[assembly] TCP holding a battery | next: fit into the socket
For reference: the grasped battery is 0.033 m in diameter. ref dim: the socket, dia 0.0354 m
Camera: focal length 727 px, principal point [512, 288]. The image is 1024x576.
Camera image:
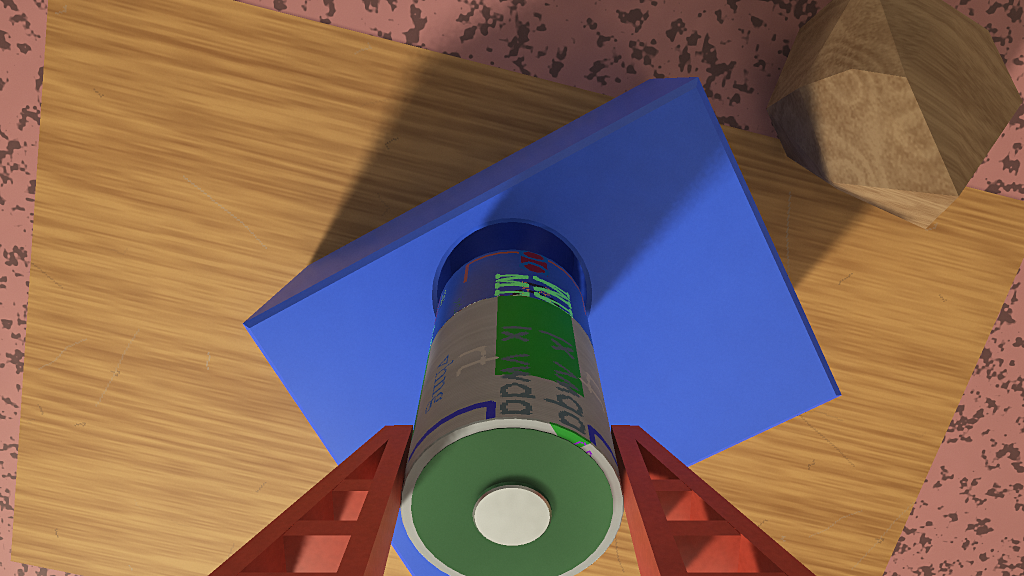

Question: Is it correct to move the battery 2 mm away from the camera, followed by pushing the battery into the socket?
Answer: No. That move goes the wrong way. Tilt the battery's tail end 9.8° towards the camera, pivoting on its tip. Shift the battery 2 mm towards the camera. Then slide it straight in.
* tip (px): [511, 317]
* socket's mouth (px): [512, 297]
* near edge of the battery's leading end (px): [511, 248]
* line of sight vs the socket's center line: 16.4°
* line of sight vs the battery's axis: 27.8°
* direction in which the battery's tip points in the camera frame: [0.00, -0.43, 0.90]
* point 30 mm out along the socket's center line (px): [512, 340]
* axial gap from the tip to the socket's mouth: 9 mm
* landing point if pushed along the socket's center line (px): [511, 305]
